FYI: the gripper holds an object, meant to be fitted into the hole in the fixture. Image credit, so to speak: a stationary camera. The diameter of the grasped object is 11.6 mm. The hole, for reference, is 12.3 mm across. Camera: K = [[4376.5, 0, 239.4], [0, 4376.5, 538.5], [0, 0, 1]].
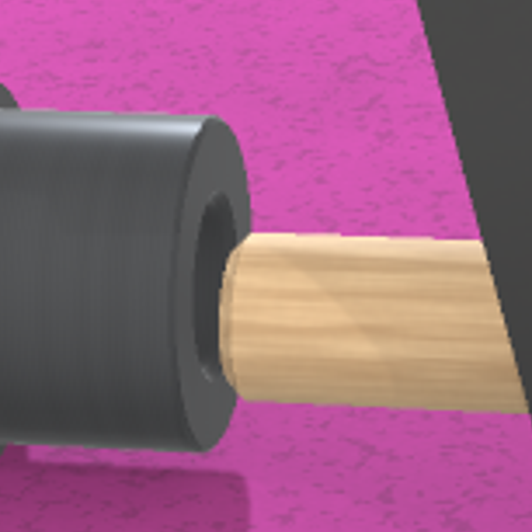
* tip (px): [235, 316]
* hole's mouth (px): [215, 285]
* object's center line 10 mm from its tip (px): [377, 322]
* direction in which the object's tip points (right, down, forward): [-0.97, -0.05, 0.23]
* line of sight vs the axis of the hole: 76.4°
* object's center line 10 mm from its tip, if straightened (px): [377, 322]
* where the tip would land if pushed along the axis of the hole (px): [173, 313]
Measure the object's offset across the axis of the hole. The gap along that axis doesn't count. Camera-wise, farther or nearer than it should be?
Nearer
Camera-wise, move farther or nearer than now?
Farther
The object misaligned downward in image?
Yes
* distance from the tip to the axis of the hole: 12.2 mm
